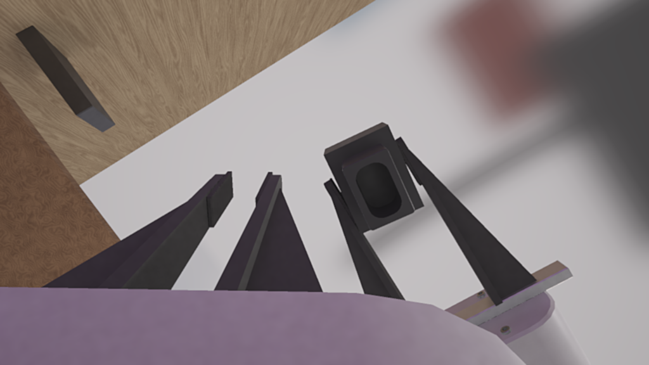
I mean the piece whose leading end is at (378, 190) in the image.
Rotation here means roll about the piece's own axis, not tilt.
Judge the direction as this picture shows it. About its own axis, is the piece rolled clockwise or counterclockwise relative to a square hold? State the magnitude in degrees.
clockwise, 7°

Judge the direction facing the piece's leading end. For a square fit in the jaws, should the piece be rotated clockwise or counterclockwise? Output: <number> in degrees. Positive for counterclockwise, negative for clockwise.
7
